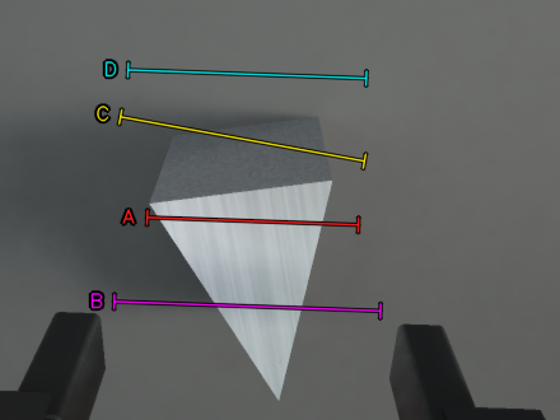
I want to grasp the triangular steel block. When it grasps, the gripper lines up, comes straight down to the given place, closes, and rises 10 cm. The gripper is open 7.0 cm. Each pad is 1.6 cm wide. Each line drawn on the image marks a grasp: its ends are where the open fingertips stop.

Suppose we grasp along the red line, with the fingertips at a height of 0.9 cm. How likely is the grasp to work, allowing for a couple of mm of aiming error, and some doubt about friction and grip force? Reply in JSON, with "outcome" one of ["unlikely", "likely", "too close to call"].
{"outcome": "likely"}
